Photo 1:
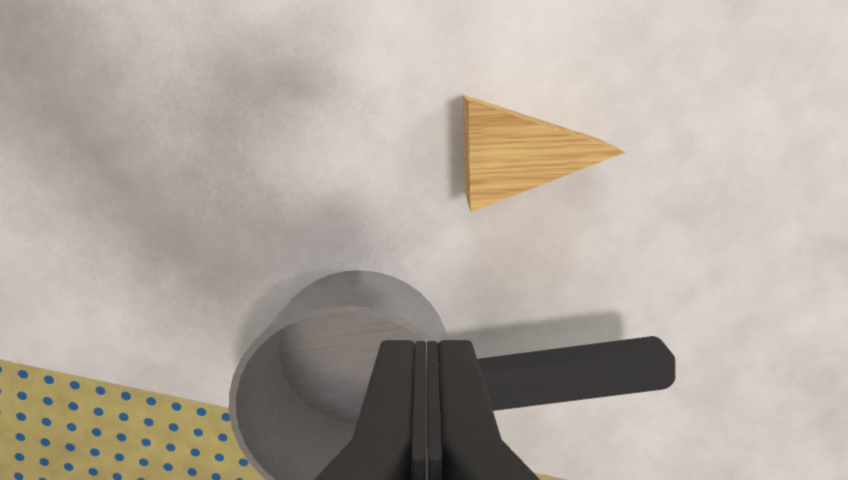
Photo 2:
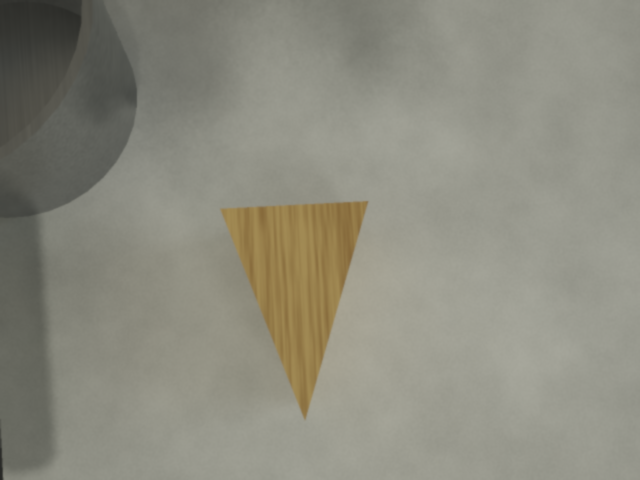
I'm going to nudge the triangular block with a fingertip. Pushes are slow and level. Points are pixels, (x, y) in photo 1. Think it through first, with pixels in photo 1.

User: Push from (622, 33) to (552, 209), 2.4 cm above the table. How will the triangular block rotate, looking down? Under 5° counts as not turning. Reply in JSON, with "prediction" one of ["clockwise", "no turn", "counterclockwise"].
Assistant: Center of mass: (514, 148)
Looking along the push, its line passes 2.8 cm left of the center of mass.
Pushing on the left turns it clockwise.
Answer: {"prediction": "clockwise"}
